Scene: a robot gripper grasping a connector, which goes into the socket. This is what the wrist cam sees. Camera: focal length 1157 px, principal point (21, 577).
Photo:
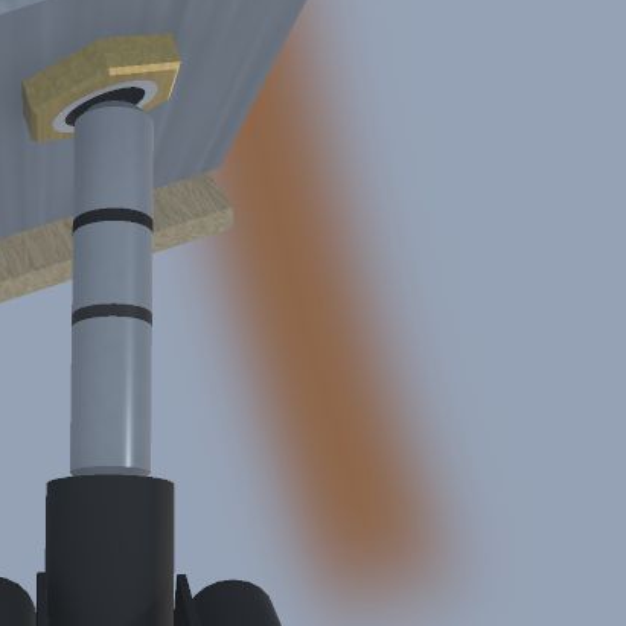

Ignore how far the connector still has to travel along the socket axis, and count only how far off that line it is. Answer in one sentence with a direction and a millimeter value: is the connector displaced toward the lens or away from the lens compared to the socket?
It is displaced 4 mm toward the lens.
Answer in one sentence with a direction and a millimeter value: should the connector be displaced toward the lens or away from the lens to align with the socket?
It should be displaced 4 mm away from the lens.
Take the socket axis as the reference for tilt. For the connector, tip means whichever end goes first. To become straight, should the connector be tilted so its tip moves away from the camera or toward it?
It should be tilted so its tip moves toward the camera.
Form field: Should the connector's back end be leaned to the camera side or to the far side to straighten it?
The back end should be leaned 10.1° to the far side.
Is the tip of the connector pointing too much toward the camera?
No
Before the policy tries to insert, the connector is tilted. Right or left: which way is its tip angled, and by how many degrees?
Right, 16.9 degrees
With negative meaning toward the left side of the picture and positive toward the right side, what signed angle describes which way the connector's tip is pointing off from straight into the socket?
+16.9°
